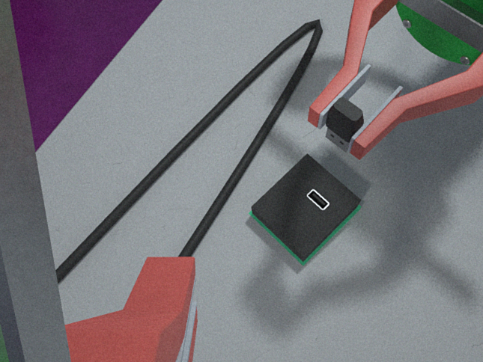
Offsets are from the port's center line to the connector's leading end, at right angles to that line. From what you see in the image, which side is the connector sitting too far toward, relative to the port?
The right
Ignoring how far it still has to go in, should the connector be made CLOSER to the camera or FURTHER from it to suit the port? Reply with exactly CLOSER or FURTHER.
CLOSER
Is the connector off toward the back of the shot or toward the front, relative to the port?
Toward the back
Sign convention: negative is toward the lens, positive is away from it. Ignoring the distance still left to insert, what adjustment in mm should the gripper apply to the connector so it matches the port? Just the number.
-3.6
